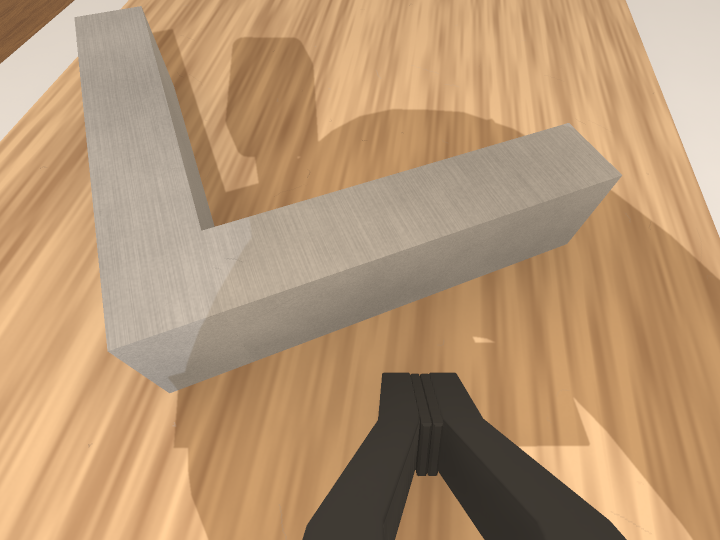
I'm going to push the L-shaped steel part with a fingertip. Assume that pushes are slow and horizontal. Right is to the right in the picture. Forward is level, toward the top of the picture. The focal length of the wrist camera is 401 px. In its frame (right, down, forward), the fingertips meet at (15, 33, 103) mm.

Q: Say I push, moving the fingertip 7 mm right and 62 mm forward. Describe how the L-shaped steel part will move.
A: It slides, and turns counterclockwise by about 20° (seen from above).

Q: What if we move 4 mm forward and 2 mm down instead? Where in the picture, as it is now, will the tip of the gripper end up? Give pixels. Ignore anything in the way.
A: (415, 382)

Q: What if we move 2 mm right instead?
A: (426, 397)

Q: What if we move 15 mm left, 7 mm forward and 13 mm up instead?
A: (360, 354)

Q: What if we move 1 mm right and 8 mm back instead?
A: (424, 430)
